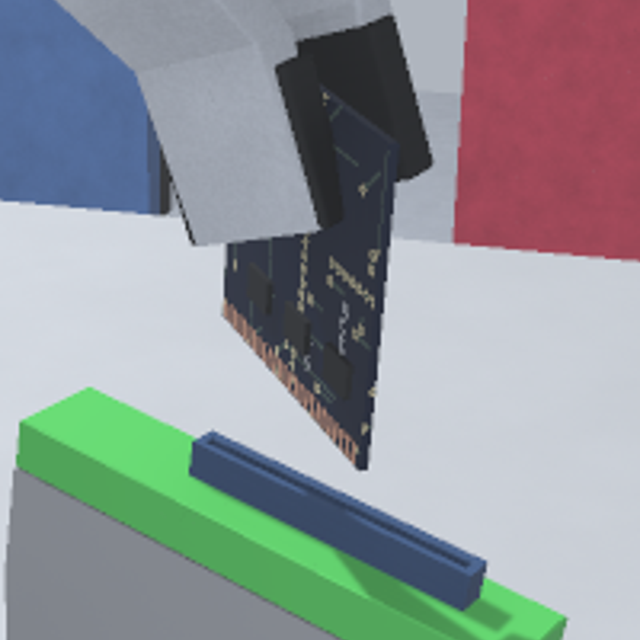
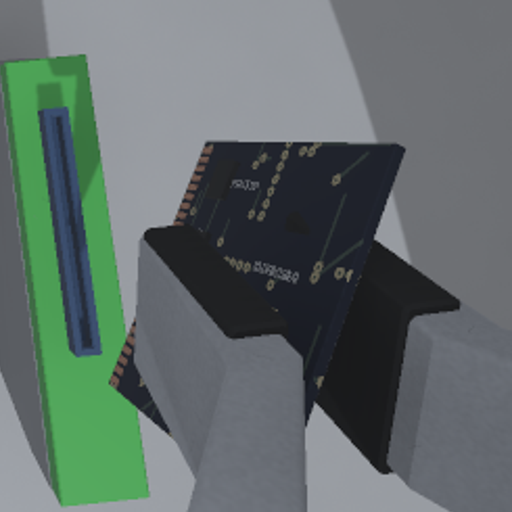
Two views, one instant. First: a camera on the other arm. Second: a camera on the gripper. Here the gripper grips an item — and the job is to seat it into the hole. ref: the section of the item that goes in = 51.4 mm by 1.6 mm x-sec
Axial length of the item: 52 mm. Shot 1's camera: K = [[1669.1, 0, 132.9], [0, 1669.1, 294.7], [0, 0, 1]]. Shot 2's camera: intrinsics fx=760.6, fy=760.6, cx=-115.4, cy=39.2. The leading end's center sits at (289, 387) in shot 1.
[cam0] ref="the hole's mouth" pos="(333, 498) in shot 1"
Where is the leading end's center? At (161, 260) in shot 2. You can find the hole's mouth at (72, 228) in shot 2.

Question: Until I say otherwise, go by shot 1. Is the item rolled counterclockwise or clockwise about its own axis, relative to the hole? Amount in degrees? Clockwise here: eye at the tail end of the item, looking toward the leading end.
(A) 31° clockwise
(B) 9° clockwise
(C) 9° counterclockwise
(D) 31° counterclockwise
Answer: A
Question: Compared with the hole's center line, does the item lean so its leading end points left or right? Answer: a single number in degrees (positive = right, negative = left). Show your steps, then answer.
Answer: Leading end at (289, 387)
20 mm back along its center line: (297, 275)
If it were straight, that would be at (308, 274)
The difference has a component of 10.4 px left
At about 6.48 px/mm, that's 10.4 / 6.48 = 1.6 mm
Its tail end leans asin(1.6 / 20) = 5° that way, so its leading end points right
Final answer: 5
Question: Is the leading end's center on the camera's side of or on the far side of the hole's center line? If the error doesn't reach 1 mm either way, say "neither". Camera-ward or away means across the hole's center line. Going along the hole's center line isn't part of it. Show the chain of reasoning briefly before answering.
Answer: Shot 1: leading end at (289, 387), hole at (333, 498)
Shot 2: leading end at (161, 260), hole at (72, 228)
Let g be the gap along the axis, d the offset away from shot 1's camera, and s the offset to the right in shot 1
s ≈ -10.3 mm
In shot 1 it looks 16.1 mm out along the axis: 0.86 g + 0.51 d + 0.01 s = 16.1
In shot 2 it looks 0.4 mm across the axis (down is positive): 0.79 d - 0.62 s = 0.4
Solving: g = 23.3 mm, d = -7.6 mm
Final answer: Camera's side
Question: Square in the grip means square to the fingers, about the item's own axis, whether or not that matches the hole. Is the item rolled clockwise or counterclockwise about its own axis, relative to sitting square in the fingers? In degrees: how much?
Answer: Clockwise, 31°
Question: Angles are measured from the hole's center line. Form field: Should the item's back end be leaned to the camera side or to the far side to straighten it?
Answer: The back end should be leaned 3° to the far side.
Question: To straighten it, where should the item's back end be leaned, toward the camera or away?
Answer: It should be leaned away from the camera.
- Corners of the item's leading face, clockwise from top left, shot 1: (223, 318), (232, 316), (366, 468), (356, 470)
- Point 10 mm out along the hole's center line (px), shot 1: (343, 448)
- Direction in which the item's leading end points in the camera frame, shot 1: [-0.02, 0.89, 0.46]
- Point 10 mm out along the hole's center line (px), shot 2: (83, 232)
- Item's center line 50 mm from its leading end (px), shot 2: (327, 321)
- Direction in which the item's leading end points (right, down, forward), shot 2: [-0.08, 0.13, 0.99]
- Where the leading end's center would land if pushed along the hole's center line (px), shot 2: (125, 248)
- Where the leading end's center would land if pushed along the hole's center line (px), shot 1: (269, 510)
